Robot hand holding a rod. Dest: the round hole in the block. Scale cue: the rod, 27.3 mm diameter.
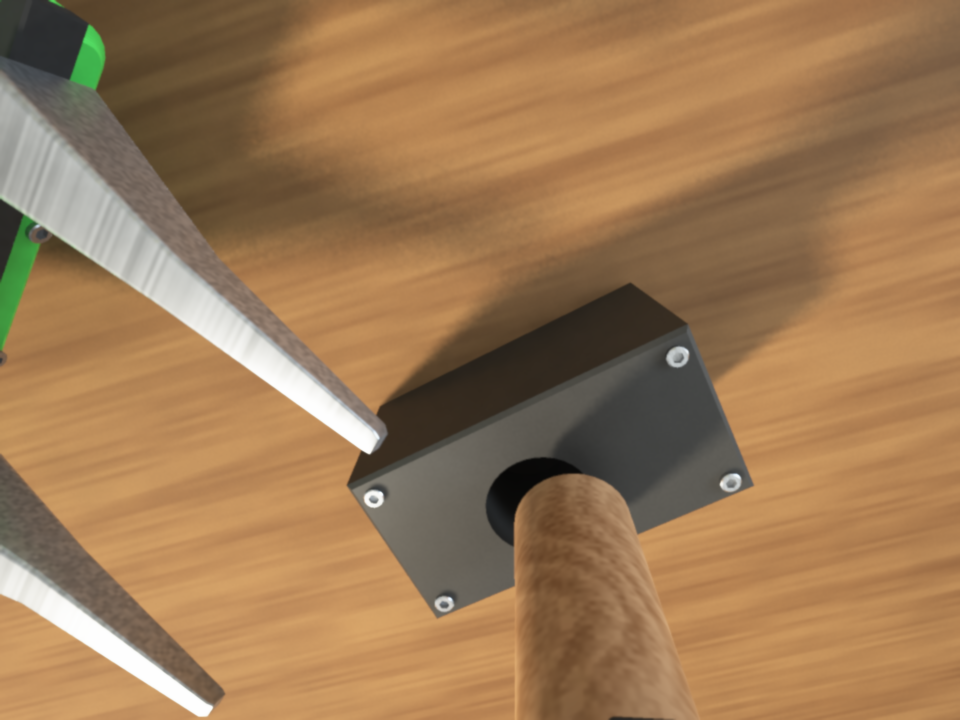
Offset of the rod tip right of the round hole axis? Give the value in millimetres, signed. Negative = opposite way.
6.7
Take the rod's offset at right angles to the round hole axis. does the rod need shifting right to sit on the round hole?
no
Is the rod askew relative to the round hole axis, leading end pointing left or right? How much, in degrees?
3.4° right
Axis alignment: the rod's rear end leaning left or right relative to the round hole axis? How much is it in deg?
3.4° left
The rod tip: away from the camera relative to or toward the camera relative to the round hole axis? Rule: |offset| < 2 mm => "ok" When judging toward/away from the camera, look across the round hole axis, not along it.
ok
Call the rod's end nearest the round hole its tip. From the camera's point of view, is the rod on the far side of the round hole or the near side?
The near side
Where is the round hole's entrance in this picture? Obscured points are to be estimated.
(540, 506)
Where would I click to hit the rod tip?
(571, 519)
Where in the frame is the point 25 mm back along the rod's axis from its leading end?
(583, 593)
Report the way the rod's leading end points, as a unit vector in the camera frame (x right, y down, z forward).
[0.06, -0.33, 0.94]
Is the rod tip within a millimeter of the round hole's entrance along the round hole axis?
No
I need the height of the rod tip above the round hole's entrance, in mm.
9.8
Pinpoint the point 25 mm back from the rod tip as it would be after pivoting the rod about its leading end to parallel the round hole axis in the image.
(591, 593)
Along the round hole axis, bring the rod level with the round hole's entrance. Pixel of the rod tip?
(565, 497)
